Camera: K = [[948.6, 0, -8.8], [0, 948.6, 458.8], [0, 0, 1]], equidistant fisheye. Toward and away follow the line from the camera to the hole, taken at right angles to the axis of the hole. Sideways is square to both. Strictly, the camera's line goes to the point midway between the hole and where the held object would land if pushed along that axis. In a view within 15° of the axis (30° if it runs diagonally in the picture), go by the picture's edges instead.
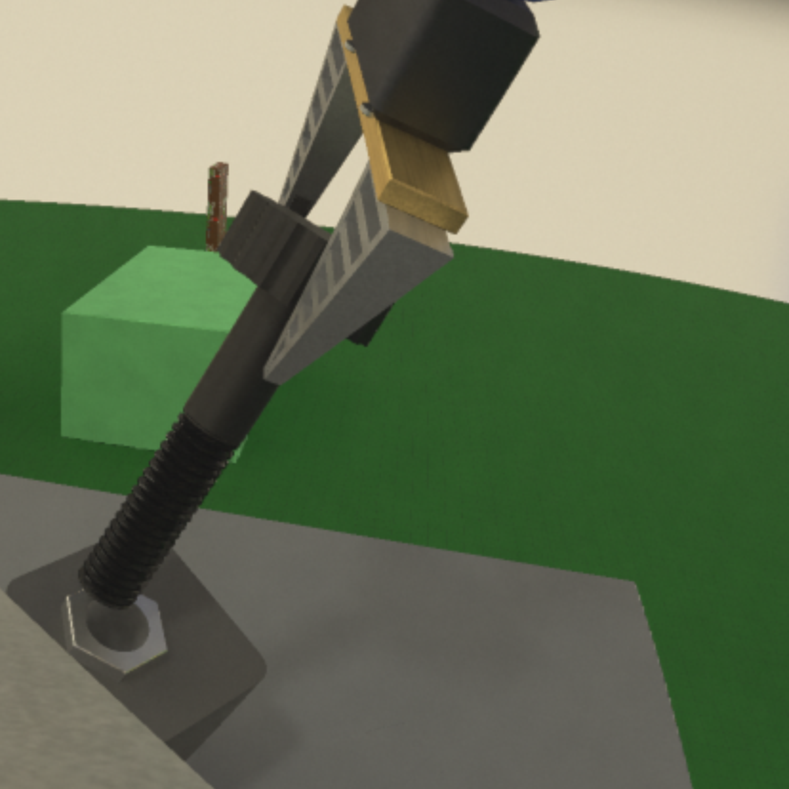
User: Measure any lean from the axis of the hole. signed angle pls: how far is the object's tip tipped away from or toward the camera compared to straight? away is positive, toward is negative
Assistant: -21°
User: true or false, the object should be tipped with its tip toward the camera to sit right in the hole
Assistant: false
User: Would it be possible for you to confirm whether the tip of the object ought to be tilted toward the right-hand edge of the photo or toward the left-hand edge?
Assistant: It ought to be tilted toward the right-hand edge.
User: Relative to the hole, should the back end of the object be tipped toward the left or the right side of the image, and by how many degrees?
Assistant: Toward the left side, 3 degrees
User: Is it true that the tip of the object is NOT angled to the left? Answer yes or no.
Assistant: no
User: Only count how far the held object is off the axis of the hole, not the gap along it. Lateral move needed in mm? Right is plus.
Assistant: 8.7 mm
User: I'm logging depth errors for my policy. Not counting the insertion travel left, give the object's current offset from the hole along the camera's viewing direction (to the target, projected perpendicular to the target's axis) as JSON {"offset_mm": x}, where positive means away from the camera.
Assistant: {"offset_mm": 3.0}
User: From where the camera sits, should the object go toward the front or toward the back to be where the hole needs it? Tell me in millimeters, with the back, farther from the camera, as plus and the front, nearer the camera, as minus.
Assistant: -3.0 mm
